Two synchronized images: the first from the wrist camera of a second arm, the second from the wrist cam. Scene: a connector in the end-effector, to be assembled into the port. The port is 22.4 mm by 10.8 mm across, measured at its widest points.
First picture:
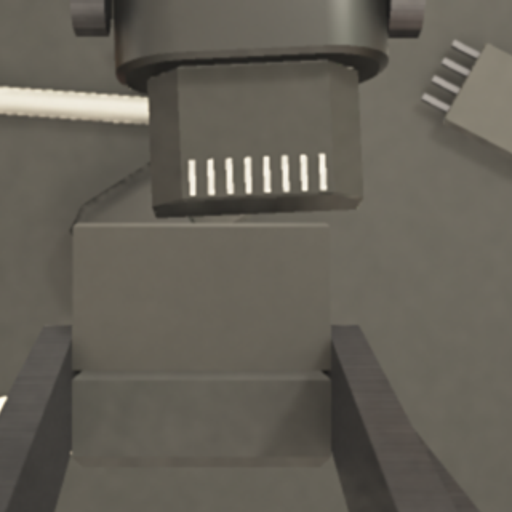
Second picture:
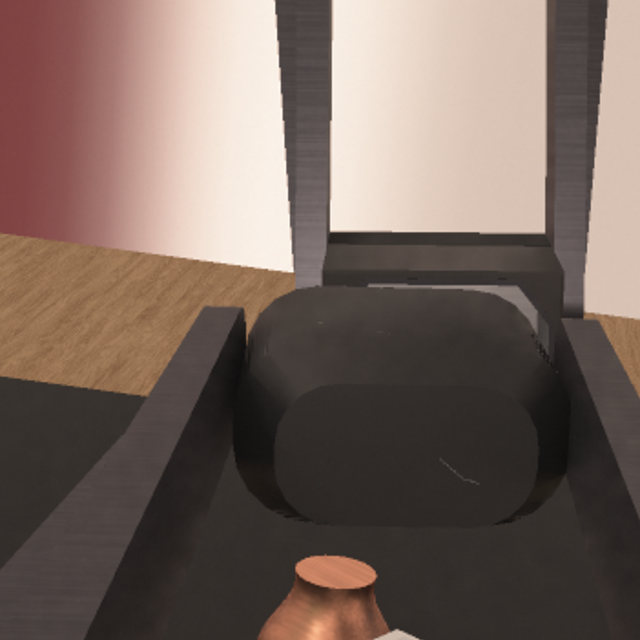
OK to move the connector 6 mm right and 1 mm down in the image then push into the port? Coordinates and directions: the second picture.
Not yet. Swing the connector's tail end 2° left, pivoting on its tip. Then make that move, and push it straight in.
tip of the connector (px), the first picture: (257, 206)
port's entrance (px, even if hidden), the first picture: (201, 233)
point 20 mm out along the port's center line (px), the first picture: (201, 41)
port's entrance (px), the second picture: (442, 335)
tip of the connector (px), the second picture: (387, 334)
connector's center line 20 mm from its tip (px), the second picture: (395, 386)
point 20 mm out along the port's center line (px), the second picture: (448, 386)
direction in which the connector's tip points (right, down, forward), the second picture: [-0.05, -0.26, 0.96]
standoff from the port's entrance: 3 mm
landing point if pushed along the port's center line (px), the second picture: (387, 328)
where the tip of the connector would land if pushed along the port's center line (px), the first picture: (257, 232)
